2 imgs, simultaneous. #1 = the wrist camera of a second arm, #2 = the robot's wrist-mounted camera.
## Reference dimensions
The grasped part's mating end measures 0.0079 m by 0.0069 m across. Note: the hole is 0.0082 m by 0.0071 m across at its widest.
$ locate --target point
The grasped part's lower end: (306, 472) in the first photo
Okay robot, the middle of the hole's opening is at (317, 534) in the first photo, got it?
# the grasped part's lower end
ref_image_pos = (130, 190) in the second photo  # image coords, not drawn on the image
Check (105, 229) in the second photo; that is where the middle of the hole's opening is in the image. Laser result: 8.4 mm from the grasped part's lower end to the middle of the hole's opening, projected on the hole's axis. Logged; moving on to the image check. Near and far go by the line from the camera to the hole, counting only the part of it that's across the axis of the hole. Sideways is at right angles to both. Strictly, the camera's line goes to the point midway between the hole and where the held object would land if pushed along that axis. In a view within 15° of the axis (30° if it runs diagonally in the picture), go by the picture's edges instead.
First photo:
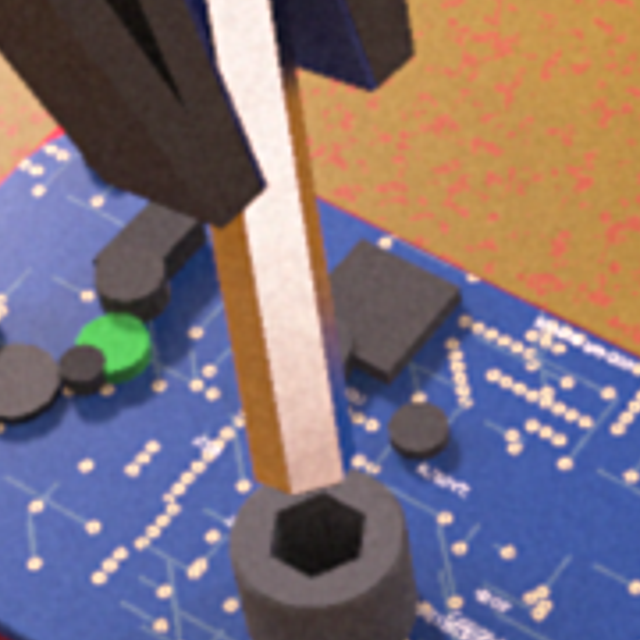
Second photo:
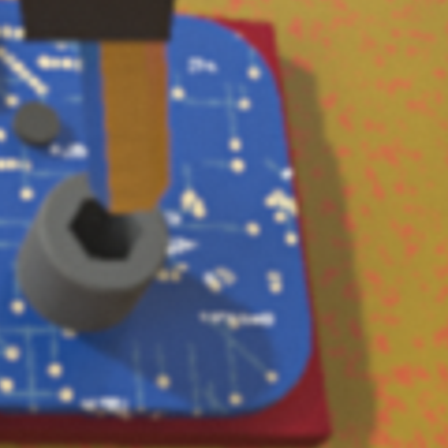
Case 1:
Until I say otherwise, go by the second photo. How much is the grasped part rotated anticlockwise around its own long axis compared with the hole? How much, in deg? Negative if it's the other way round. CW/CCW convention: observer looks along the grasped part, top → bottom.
-5

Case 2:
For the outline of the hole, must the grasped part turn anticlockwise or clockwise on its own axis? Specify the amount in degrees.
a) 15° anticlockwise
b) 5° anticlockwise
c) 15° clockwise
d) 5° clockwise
b
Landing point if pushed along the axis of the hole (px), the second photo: (106, 229)
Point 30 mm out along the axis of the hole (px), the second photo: (200, 73)
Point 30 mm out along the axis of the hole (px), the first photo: (271, 292)

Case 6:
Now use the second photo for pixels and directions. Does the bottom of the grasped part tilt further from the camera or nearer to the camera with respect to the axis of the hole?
Nearer
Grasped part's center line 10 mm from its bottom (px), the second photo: (125, 113)
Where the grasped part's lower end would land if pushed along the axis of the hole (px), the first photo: (318, 535)

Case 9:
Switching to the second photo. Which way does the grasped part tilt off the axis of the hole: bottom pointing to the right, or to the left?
Right
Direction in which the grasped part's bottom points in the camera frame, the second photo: [0.05, 0.65, 0.76]
